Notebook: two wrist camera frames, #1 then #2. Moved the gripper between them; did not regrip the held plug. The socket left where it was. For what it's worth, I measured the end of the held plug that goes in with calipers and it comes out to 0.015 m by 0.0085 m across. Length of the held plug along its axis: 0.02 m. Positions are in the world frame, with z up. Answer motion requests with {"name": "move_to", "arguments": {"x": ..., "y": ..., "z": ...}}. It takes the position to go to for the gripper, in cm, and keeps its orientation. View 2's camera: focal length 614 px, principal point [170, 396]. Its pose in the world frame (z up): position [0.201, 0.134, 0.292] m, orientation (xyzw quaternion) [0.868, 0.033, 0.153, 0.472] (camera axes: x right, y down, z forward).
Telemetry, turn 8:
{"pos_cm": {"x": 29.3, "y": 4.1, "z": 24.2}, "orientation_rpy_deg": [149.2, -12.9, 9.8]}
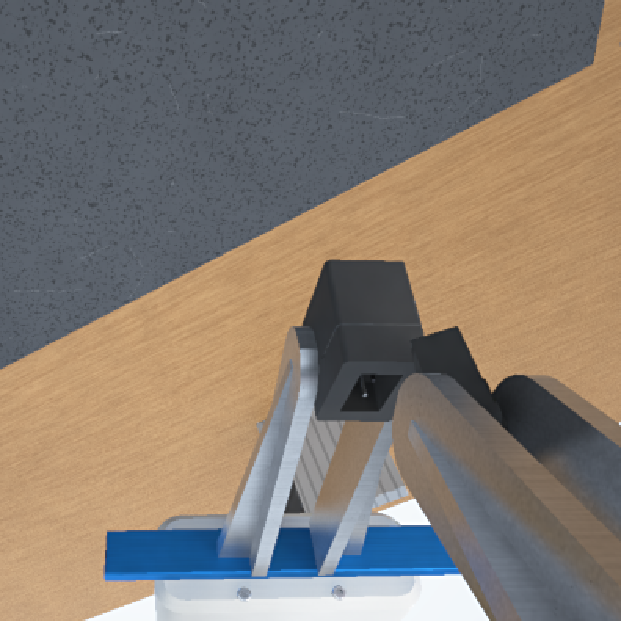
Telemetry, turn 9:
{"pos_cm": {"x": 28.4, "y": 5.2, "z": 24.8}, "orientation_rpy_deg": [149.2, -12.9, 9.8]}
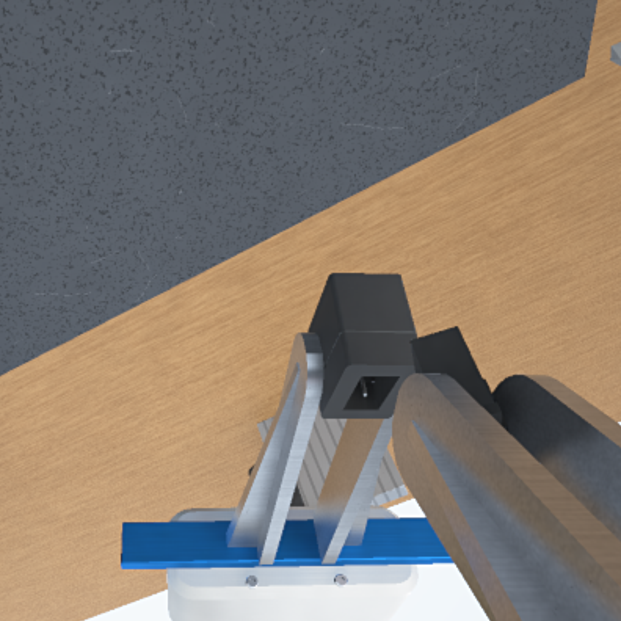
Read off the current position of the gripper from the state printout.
{"x": 28.4, "y": 5.2, "z": 24.8}
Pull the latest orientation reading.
[149.2, -12.9, 9.8]
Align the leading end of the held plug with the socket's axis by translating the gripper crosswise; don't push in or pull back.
{"name": "move_to", "arguments": {"x": 28.7, "y": 2.4, "z": 24.7}}
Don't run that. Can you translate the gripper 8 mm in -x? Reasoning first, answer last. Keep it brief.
Now at {"x": 28.4, "y": 5.2, "z": 24.8}
Move by {"x": -0.8, "y": 0.0, "z": 0.0}
x: 28.4 - 0.8 = 27.6
y: 5.2 + 0.0 = 5.2
z: 24.8 + 0.0 = 24.8
Final answer: {"name": "move_to", "arguments": {"x": 27.6, "y": 5.2, "z": 24.8}}
